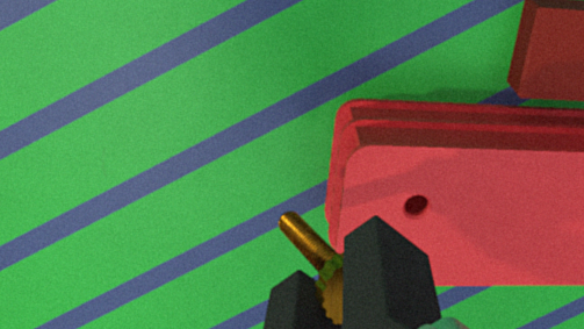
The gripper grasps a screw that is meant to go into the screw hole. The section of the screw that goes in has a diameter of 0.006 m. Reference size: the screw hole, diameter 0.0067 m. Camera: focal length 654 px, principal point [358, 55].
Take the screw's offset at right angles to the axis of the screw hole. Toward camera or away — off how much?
8.1 mm toward the camera.

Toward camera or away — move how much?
8.1 mm away from the camera.

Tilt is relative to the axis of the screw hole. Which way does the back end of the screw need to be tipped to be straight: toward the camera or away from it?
The back end needs to be tipped away from the camera.

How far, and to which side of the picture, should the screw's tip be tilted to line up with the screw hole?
19.8° to the right

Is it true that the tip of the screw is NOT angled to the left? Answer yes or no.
no

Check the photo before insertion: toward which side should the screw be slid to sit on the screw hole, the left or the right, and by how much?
The right, 33.4 mm
